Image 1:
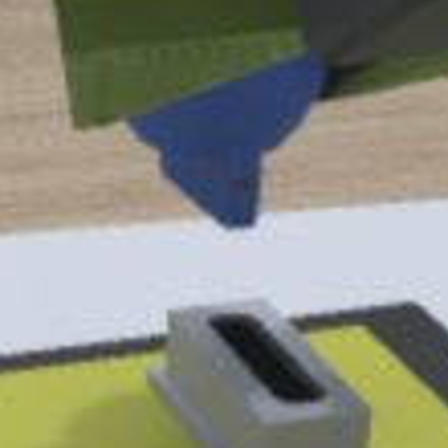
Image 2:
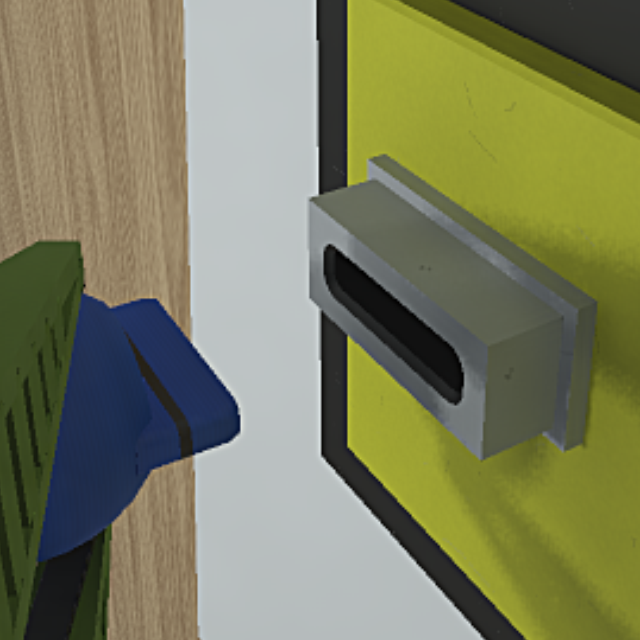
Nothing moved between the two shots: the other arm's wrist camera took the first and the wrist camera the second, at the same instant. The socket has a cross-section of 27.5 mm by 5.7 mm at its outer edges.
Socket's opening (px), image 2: (387, 319)
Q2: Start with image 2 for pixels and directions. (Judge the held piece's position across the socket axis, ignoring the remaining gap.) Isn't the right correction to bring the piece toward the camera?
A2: Yes
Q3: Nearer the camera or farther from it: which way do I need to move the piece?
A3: Nearer the camera.
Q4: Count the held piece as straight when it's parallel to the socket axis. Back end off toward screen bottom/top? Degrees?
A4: Toward screen top, 2°
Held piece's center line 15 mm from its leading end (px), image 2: (70, 401)
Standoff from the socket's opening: 20 mm
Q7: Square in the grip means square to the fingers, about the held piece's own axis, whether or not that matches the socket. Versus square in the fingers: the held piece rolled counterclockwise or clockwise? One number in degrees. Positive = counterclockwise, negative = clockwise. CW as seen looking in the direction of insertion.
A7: 0
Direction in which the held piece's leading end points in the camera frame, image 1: [0.02, 0.87, 0.49]
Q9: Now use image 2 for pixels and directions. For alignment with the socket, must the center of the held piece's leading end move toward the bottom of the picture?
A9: Yes
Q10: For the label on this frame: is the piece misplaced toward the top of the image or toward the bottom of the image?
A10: Top
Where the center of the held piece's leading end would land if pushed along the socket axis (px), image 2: (337, 311)
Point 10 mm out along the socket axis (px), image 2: (314, 346)
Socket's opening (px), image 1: (265, 356)
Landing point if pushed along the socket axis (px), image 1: (198, 327)
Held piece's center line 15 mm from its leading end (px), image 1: (212, 93)
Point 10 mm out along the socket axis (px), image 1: (270, 291)
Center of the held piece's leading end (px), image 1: (206, 198)
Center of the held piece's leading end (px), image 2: (194, 362)
